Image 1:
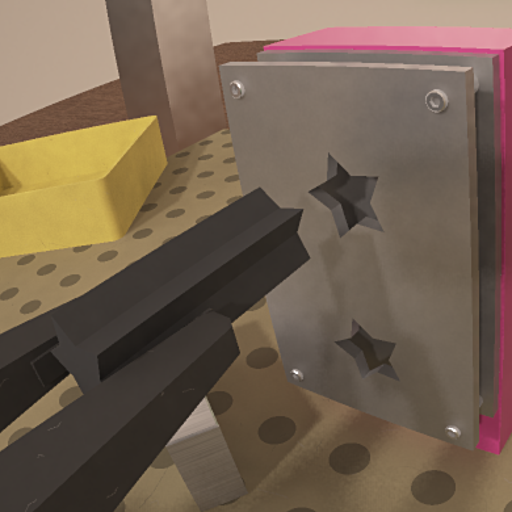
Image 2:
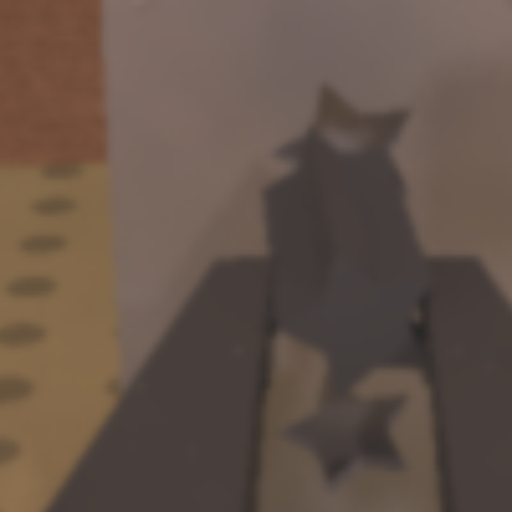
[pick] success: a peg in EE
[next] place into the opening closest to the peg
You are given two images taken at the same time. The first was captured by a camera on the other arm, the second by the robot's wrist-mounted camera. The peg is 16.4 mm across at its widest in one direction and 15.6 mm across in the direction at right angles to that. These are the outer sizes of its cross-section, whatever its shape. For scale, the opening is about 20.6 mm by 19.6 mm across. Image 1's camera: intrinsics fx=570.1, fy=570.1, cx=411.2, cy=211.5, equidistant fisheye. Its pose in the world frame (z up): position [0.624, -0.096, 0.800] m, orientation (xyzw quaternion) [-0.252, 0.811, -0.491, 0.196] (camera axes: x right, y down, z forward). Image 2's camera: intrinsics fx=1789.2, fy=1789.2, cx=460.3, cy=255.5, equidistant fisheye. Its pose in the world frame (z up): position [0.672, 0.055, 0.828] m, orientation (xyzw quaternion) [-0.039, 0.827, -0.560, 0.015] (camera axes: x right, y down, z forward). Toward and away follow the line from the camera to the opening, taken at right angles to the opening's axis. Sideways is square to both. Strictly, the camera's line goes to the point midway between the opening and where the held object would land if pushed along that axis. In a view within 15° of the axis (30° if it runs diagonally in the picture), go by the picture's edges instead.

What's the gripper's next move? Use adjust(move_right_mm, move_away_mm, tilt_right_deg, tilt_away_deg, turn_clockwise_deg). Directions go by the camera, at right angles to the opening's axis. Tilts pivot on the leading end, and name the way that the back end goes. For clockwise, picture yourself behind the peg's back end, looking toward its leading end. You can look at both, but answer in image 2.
adjust(2.2, 2.2, -4, 3, 0)
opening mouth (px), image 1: [346, 198]
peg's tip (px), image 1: [277, 228]
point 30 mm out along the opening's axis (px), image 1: [251, 267]
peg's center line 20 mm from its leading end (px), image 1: [206, 278]
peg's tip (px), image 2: [330, 187]
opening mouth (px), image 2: [347, 153]
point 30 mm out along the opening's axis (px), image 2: [348, 233]
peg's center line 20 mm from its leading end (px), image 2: [342, 238]
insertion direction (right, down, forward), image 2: [-0.06, -0.37, 0.93]
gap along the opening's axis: 19.7 mm
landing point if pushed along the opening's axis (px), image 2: [331, 138]
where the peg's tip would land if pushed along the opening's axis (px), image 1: [337, 188]
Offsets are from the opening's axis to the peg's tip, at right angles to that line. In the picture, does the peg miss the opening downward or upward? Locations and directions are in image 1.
It misses upward in the picture.
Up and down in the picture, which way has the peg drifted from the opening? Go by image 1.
Up
